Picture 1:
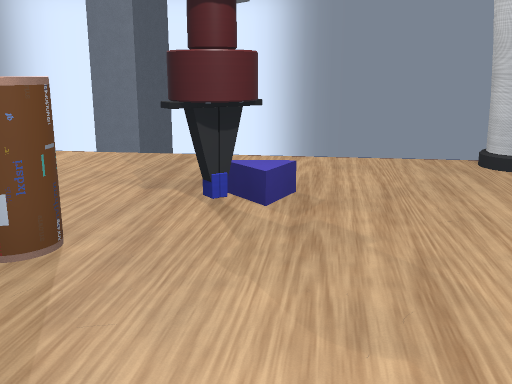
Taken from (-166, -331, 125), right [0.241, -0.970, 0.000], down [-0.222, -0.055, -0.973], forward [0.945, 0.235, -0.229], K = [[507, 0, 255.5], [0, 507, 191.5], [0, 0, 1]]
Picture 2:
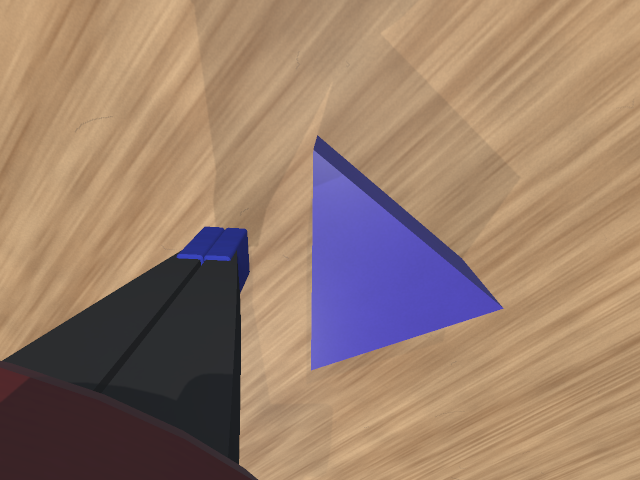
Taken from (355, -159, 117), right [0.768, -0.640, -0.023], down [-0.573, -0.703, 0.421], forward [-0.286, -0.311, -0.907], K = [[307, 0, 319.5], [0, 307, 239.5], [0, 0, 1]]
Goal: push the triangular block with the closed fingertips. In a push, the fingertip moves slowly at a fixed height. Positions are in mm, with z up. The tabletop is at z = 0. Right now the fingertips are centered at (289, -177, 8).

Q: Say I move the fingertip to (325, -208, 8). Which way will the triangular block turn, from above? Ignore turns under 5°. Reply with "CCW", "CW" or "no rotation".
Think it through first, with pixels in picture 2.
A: The push goes from (227, 250) to (346, 253).
In picture 2, it goes mostly right.
The center of mass is at (370, 262). Projected to the push's height, it's at (367, 251).
The push's line passes through the center of mass.
Pushing right, through the center of mass, slides it with almost no turn.
Answer: no rotation

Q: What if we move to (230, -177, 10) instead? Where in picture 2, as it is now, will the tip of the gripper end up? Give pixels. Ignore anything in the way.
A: (136, 326)

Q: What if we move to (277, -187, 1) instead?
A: (230, 273)

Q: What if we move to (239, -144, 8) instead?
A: (85, 264)
